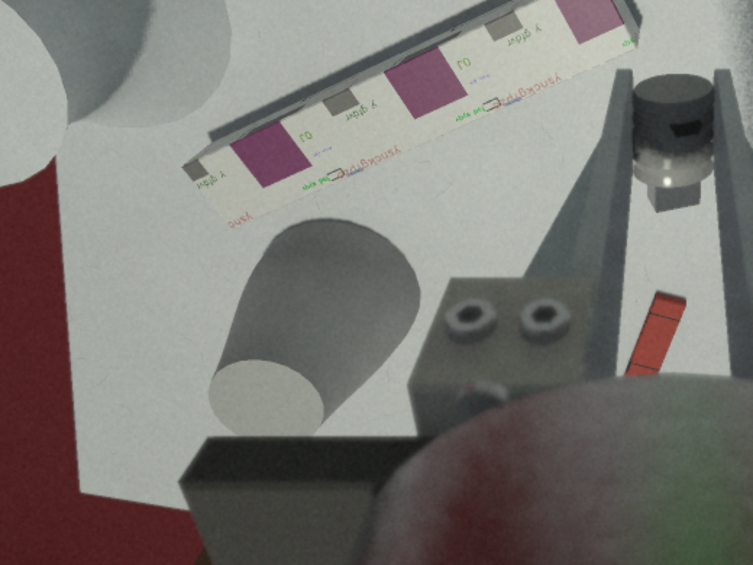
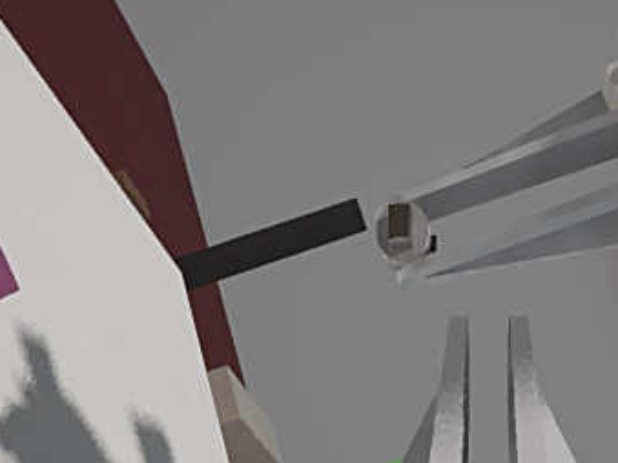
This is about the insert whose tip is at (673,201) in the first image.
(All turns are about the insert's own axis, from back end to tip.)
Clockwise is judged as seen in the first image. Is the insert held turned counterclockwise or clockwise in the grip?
Counterclockwise

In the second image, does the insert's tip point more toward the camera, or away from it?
Toward

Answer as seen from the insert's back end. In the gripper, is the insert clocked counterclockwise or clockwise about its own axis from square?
Counterclockwise

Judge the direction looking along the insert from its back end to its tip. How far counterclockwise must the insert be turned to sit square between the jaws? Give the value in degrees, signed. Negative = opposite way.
-19
